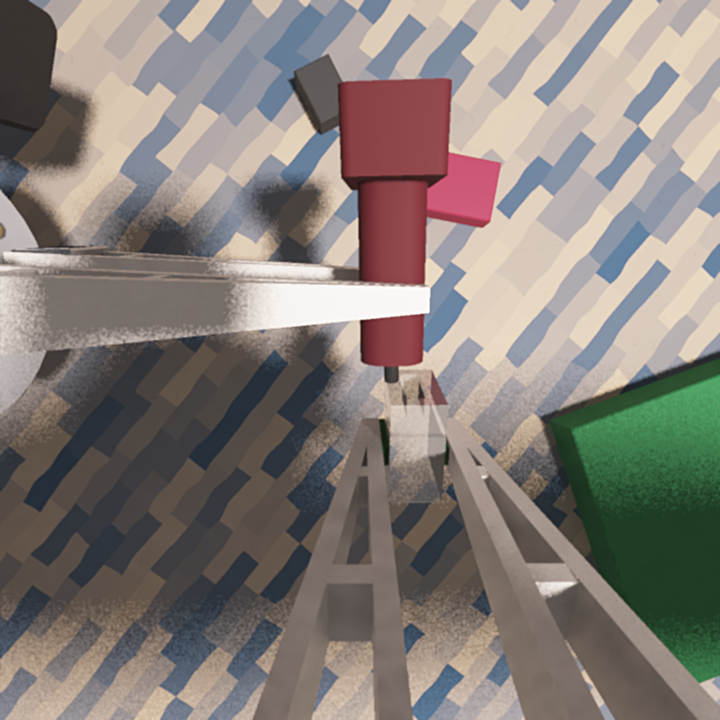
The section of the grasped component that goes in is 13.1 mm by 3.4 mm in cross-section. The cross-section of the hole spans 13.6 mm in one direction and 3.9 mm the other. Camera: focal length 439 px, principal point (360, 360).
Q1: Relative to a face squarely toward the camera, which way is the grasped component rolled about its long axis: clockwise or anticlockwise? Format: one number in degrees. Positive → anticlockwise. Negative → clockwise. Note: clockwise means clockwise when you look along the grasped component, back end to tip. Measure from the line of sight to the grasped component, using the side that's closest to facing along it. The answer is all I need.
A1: 2
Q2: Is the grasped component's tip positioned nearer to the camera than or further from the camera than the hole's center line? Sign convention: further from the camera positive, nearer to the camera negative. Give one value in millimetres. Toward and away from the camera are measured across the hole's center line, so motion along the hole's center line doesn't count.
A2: 5.6
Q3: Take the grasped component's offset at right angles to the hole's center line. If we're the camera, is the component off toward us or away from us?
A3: away from us
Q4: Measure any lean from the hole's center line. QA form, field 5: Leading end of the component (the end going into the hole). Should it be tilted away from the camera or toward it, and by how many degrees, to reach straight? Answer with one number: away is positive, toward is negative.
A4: 2°
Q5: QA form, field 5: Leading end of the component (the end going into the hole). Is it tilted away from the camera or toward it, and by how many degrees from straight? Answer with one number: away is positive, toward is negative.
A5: -2°
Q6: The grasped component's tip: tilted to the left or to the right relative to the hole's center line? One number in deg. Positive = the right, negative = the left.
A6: 1
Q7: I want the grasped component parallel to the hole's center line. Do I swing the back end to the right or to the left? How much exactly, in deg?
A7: 1° right
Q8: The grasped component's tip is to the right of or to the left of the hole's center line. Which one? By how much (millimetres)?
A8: 5.4 mm left
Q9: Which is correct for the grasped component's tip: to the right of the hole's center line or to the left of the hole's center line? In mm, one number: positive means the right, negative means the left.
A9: -5.4
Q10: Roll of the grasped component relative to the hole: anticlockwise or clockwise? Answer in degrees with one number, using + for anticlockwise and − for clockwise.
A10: -3
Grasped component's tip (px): (390, 374)
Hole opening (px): (413, 385)
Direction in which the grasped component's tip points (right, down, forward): [0.02, 0.96, 0.30]
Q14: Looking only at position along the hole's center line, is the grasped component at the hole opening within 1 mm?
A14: Yes
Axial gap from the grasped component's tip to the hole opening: 0.3 mm
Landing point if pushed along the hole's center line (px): (390, 375)
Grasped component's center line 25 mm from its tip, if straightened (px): (393, 270)
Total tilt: 2°
